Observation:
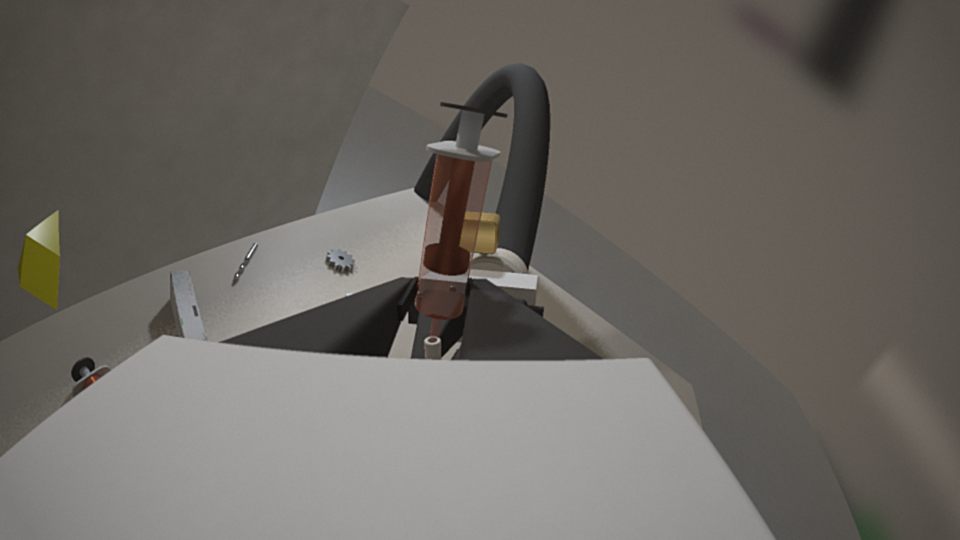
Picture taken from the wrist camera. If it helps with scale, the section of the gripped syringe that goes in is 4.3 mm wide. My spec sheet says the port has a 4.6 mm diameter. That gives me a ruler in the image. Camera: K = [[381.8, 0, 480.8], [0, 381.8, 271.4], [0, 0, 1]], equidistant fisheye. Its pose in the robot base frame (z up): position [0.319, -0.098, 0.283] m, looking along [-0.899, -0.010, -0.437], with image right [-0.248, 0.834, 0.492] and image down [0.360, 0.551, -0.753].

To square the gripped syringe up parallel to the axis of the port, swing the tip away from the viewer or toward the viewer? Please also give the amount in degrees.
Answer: Toward, 3 degrees
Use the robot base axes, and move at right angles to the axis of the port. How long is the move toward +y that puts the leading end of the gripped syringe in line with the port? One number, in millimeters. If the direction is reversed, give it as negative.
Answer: -1.5
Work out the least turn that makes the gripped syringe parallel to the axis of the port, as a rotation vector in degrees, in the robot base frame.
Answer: [10, 0, 0]
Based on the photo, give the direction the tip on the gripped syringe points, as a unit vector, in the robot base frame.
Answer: [0.00, 0.33, -0.94]
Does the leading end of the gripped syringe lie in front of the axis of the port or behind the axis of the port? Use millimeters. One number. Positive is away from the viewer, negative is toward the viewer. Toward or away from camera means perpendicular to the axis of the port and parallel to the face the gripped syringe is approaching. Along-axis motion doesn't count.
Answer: -3.3
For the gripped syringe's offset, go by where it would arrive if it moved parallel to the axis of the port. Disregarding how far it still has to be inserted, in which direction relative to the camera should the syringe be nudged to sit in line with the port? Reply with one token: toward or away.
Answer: away
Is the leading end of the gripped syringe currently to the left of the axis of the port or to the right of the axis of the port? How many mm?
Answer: Right, 0.6 mm
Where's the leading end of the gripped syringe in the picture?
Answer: (433, 338)
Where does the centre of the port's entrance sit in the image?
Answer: (432, 340)
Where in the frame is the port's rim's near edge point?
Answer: (432, 343)
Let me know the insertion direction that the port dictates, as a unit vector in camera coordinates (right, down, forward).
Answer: [-0.02, 0.93, 0.38]
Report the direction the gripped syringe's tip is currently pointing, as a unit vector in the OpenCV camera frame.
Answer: [-0.19, 0.89, 0.41]
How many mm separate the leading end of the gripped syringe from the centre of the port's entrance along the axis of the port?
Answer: 2.8 mm
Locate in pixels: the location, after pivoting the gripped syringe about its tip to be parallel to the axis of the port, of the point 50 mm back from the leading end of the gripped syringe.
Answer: (430, 228)
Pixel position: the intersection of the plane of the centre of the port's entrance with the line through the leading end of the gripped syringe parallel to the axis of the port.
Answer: (433, 344)
